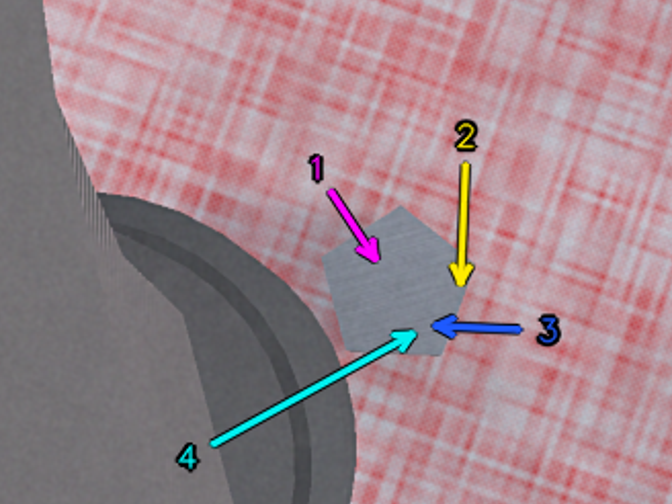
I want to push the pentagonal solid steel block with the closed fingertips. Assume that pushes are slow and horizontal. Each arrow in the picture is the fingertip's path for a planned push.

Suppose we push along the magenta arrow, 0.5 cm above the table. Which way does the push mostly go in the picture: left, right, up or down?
down

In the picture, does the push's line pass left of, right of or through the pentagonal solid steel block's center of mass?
Through it

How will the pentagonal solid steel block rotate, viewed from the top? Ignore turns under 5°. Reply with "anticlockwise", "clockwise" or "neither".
neither
